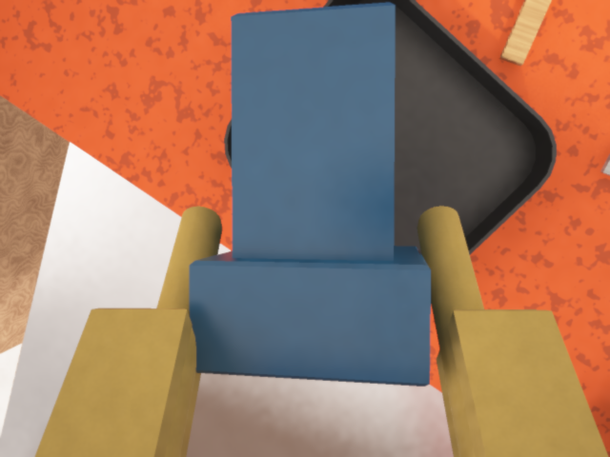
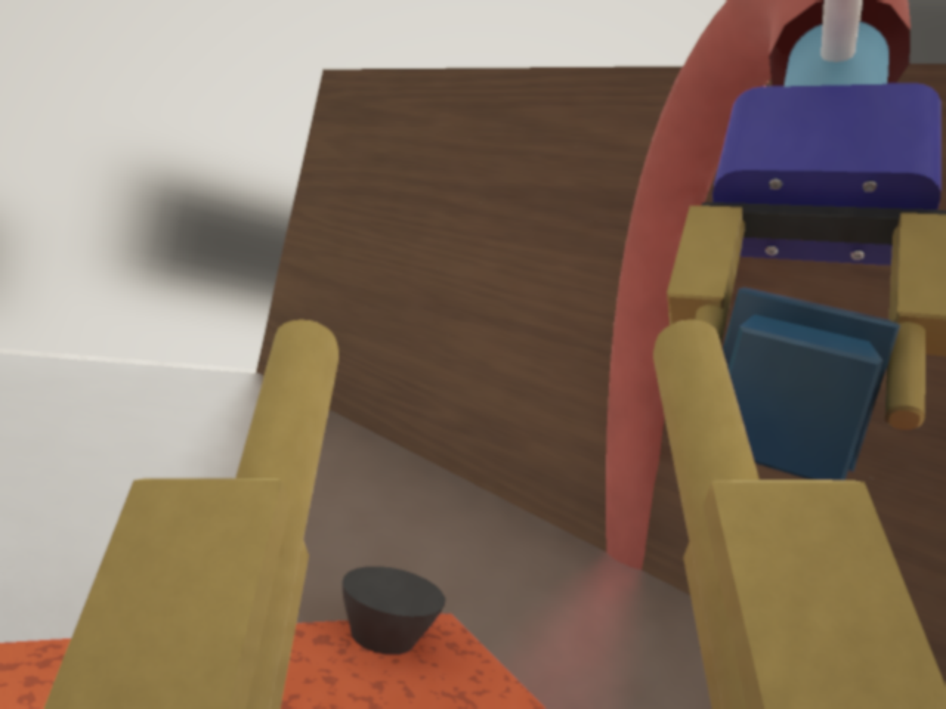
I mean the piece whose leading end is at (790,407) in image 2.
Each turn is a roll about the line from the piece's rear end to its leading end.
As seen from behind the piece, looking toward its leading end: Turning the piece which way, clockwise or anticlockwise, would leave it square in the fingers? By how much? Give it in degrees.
clockwise, 9°

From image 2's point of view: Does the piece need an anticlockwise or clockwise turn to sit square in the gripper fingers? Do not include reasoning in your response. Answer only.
anticlockwise
